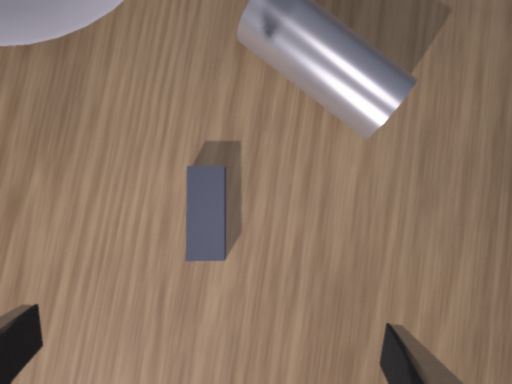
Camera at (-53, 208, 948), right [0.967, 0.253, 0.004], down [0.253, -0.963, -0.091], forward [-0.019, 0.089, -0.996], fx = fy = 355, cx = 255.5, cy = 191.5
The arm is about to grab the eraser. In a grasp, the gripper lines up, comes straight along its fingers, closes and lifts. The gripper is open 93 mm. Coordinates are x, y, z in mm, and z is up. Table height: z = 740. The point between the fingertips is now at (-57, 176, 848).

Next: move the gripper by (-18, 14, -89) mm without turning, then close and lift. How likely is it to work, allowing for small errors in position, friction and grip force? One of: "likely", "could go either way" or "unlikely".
unlikely

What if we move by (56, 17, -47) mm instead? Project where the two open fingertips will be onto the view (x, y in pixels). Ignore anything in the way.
(255, 285) and (483, 297)
